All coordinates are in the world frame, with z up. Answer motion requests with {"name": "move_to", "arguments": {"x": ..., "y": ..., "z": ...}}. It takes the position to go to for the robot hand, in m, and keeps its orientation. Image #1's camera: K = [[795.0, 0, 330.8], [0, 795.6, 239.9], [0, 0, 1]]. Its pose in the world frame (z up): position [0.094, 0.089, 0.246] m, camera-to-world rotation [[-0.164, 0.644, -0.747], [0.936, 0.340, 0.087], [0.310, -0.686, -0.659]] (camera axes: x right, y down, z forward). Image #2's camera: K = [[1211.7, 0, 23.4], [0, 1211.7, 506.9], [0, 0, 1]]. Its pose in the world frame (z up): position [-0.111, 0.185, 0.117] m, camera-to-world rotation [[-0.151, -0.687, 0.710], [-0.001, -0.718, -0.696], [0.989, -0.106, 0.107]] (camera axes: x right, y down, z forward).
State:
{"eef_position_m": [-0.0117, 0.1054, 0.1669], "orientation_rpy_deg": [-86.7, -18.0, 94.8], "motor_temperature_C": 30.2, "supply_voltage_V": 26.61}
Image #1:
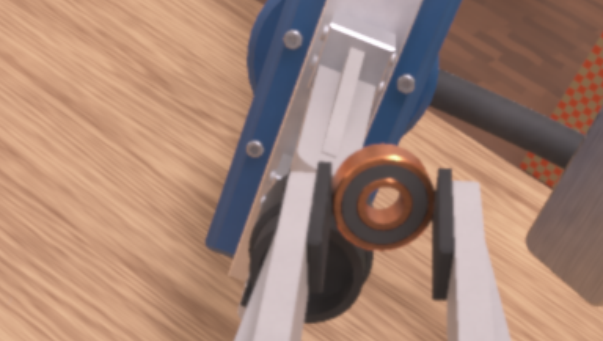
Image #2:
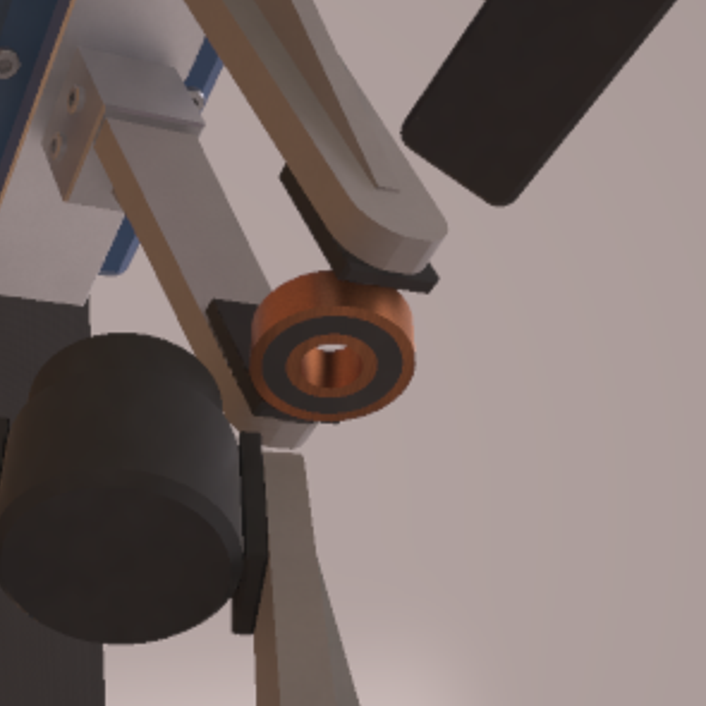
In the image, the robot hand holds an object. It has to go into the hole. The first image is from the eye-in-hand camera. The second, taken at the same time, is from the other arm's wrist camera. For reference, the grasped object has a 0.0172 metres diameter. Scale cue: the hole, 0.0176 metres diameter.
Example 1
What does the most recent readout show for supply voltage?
26.61 V
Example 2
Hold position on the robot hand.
{"name": "move_to", "arguments": {"x": -0.0117, "y": 0.1054, "z": 0.1669}}
